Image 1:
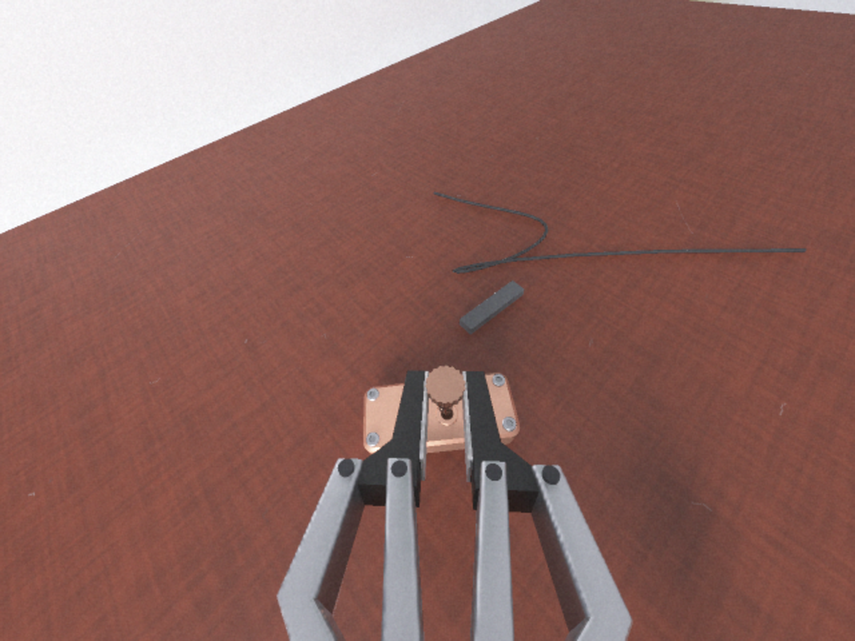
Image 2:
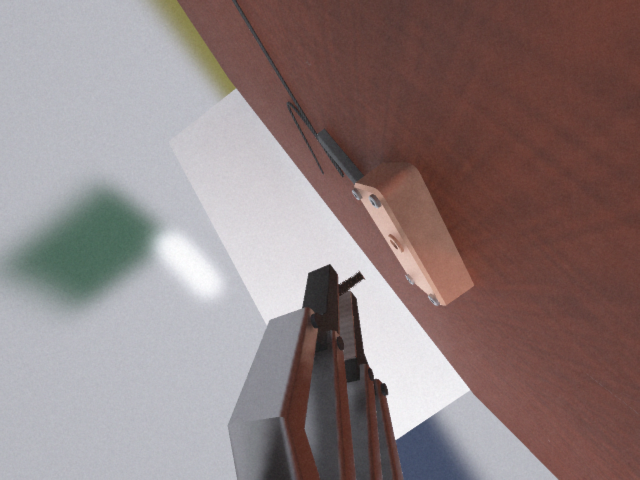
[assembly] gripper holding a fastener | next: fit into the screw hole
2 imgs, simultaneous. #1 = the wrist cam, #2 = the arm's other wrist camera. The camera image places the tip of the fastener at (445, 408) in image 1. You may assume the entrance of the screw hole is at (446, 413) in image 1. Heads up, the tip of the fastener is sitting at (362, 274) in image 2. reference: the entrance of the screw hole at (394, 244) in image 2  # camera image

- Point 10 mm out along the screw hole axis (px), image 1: (446, 407)
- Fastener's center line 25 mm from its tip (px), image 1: (445, 386)
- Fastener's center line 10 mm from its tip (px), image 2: (346, 285)
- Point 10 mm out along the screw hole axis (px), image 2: (378, 256)
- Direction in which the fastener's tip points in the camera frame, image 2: [0.82, -0.57, -0.06]
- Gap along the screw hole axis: 22.5 mm
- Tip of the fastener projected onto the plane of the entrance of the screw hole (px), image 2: (398, 248)
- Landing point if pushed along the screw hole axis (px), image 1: (446, 421)
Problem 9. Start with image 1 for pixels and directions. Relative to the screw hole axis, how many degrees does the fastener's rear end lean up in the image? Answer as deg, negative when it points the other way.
1
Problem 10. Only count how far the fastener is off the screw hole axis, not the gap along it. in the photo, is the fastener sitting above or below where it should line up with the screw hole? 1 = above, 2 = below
2
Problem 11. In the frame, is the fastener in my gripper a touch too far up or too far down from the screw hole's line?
down
